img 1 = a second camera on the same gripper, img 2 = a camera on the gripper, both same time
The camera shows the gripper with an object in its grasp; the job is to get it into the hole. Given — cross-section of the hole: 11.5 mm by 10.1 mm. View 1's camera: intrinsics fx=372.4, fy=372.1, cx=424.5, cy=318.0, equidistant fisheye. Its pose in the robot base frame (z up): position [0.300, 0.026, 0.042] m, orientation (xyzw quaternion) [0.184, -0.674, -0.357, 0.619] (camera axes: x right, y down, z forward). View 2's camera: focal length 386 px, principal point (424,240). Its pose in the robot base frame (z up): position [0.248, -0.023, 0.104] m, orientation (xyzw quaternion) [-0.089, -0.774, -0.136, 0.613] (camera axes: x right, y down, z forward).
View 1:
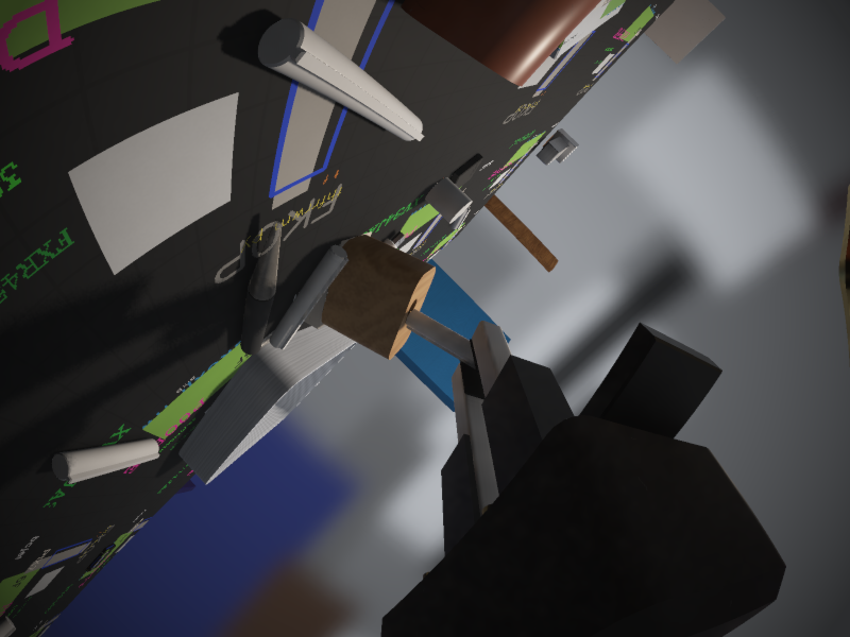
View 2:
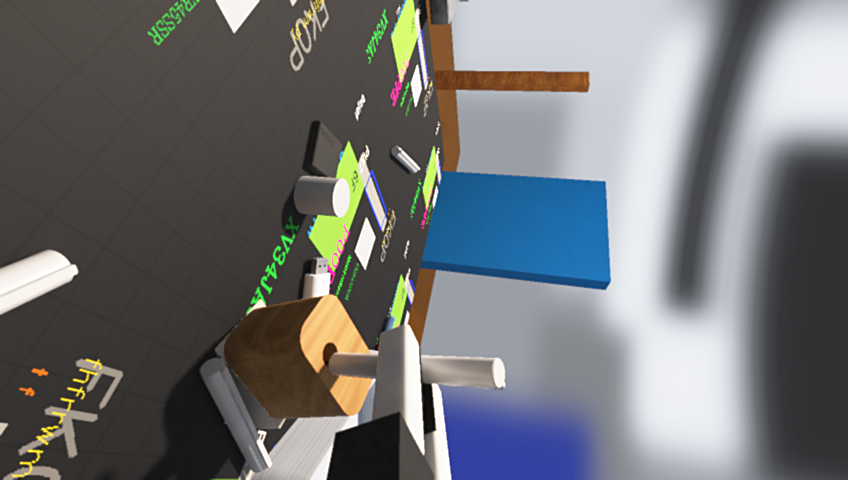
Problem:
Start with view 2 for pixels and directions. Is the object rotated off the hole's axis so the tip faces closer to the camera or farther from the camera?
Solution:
Farther

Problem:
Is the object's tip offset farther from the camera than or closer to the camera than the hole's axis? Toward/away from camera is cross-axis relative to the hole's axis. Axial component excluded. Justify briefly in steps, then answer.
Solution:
View 2: tip at (336,363), hole at (330,354)
View 1: tip at (410,316), hole at (412,308)
Let g be the gap along the axis, d the offset away from view 2's camera, and s the offset downward in view 2
s ≈ 3.6 mm
In view 2 it looks 2.1 mm out along the axis: 0.79 g + 0.62 d - 0.01 s = 2.1
In view 1 it looks 1.1 mm out along the axis: 0.98 g + 0.18 d - 0.06 s = 1.1
Solving: g = 0.9 mm, d = 2.3 mm
Answer: Farther

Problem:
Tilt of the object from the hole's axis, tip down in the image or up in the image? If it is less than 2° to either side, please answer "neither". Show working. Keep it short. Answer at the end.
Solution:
Tip at (336,363)
50 mm back along its center line: (440,369)
If it were straight, that would be at (449,351)
The difference has a component of 16.2 px down in the image
At about 3.01 px/mm, that's 16.2 / 3.01 = 5.4 mm
Its back end leans asin(5.4 / 50) = 6° that way, so its tip points up in the image
Answer: Up

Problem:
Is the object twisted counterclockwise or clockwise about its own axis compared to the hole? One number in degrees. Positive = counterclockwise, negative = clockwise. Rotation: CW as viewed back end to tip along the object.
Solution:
-3

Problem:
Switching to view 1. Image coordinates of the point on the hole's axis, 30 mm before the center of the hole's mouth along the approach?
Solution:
(467,336)

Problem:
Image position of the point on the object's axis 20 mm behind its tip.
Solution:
(444,336)

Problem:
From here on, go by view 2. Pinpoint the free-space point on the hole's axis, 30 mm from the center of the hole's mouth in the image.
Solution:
(394,347)

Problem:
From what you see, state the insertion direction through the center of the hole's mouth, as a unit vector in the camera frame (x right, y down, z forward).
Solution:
[-0.90, 0.21, 0.38]

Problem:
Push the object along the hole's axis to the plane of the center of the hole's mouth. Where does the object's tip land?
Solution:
(334,363)

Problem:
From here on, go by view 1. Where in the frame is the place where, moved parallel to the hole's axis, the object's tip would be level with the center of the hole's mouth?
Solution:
(408,315)

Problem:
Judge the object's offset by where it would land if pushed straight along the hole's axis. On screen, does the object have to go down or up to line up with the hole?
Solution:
Up

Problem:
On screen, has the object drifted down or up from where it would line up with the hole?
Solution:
Down
